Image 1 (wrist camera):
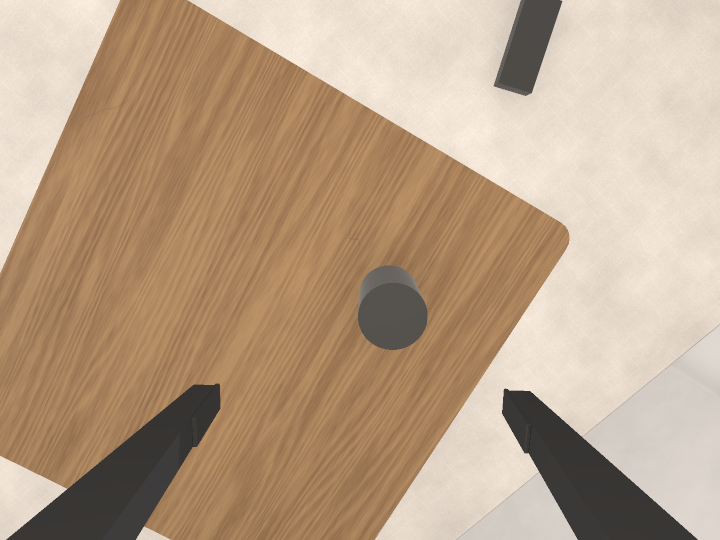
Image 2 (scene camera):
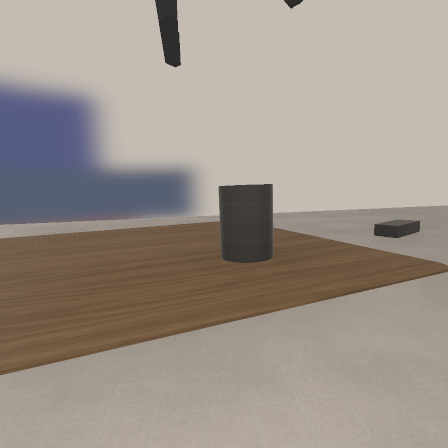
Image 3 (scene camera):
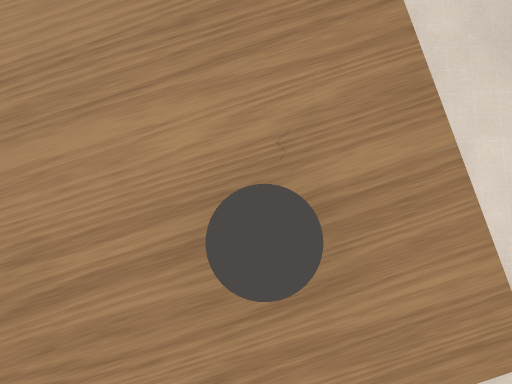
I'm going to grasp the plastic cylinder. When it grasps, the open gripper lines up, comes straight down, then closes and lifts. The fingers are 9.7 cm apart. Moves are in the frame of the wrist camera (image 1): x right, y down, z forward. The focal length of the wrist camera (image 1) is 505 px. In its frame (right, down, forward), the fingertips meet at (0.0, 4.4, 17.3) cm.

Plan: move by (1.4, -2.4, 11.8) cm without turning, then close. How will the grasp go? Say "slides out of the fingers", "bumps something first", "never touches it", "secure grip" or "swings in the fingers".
secure grip

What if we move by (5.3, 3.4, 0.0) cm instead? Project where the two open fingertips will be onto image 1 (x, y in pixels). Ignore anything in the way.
(374, 495) and (657, 501)

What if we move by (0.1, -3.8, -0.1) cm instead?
(223, 284) and (507, 289)

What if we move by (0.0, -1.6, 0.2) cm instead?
(221, 349) and (501, 354)

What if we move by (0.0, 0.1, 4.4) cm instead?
(248, 372) and (473, 377)

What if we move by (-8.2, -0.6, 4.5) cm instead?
(60, 356) and (284, 361)

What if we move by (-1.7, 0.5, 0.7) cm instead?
(177, 405) and (448, 410)
